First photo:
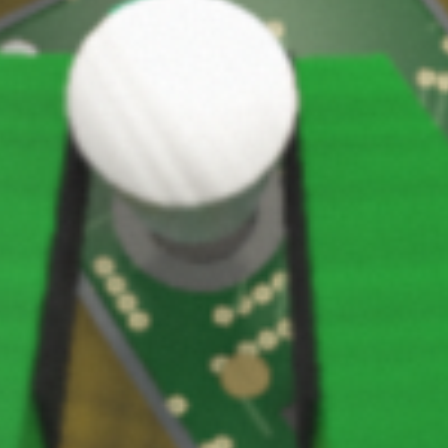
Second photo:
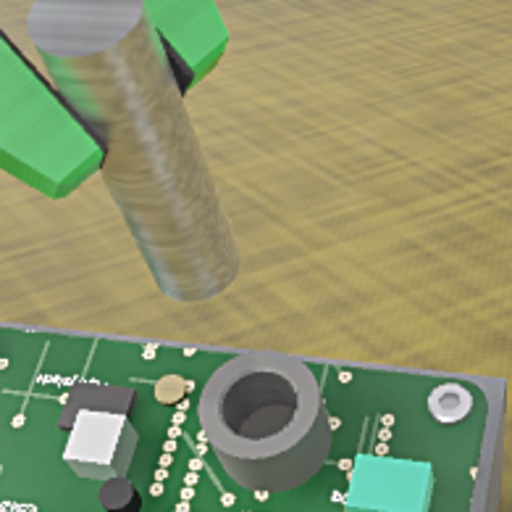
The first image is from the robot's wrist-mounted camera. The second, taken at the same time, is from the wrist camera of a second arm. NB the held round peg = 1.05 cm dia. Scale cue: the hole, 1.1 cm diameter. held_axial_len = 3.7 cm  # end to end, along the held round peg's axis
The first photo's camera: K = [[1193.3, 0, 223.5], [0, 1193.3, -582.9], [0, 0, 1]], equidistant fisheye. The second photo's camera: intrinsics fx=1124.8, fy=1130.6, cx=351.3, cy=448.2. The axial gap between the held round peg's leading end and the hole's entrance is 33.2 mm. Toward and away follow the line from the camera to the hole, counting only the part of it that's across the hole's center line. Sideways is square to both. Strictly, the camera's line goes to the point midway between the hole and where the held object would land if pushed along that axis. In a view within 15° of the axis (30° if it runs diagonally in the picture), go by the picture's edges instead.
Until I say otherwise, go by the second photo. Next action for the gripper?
It's lined up and straight, so guide it straight in.
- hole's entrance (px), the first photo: [200, 208]
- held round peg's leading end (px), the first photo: [193, 177]
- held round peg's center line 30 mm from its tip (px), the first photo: [184, 120]
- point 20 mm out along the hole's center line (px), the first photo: [196, 191]
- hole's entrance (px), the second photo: [258, 403]
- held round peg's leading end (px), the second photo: [197, 264]
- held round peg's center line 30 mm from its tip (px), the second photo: [112, 73]
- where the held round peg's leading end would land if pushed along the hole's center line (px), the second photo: [257, 402]
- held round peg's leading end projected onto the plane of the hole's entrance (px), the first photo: [199, 210]
